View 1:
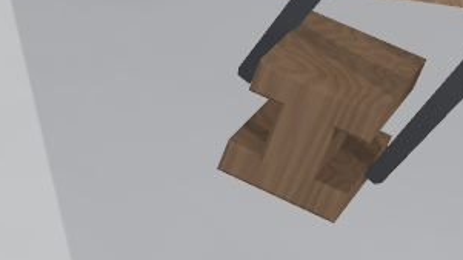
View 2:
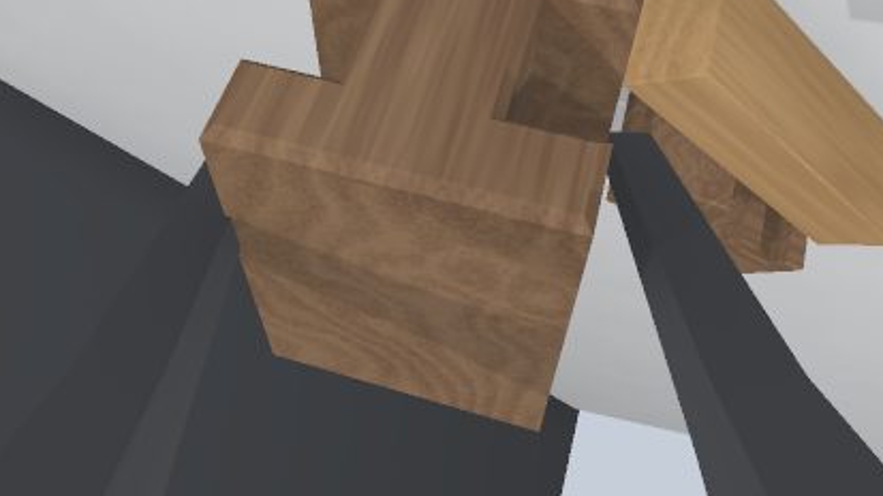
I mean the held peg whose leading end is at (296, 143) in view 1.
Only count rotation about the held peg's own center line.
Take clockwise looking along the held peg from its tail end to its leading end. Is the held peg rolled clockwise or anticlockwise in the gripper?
Clockwise

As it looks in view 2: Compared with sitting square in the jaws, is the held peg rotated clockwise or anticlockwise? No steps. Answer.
Clockwise

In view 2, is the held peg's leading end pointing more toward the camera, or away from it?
Away
